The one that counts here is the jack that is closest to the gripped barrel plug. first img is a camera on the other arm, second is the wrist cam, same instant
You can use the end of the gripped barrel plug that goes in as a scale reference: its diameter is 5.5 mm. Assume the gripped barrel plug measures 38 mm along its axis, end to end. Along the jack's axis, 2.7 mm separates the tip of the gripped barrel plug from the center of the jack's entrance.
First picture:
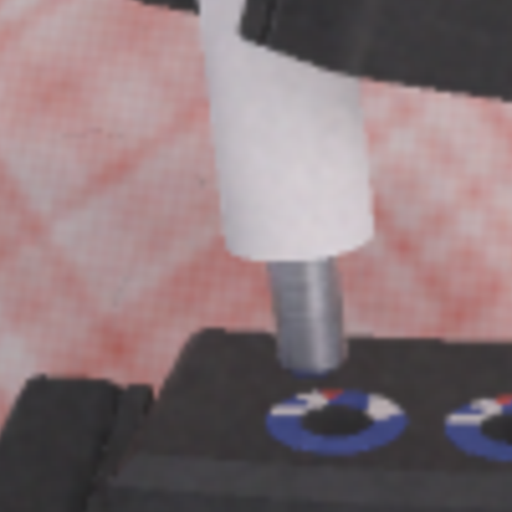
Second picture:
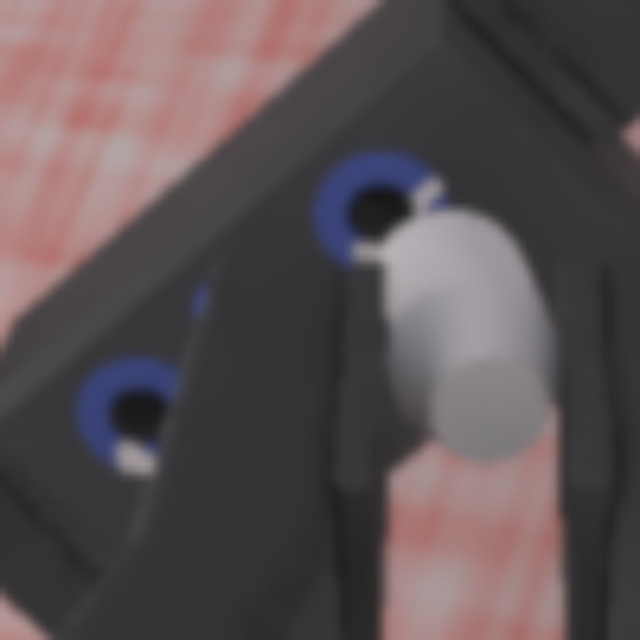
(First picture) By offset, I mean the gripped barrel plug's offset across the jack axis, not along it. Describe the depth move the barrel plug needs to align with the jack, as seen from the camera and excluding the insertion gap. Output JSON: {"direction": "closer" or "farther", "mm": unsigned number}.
{"direction": "closer", "mm": 4.2}
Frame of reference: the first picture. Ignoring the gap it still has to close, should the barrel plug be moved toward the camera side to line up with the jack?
Yes
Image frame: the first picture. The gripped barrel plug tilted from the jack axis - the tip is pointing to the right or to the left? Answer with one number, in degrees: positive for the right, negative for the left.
5
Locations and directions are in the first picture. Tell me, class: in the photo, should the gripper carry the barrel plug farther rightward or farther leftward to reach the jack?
It should carry it farther rightward.
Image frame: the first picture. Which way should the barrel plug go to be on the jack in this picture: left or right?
right
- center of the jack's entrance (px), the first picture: (335, 421)
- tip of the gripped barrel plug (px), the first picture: (314, 367)
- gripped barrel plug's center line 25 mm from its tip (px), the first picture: (281, 60)
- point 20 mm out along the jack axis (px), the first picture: (331, 177)
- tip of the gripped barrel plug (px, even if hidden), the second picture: (434, 241)
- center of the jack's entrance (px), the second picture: (381, 214)
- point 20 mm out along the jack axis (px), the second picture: (378, 301)
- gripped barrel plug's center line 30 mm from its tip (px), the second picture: (476, 369)
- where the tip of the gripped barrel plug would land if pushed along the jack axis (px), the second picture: (434, 230)
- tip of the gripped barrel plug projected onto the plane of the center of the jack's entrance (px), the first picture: (315, 398)
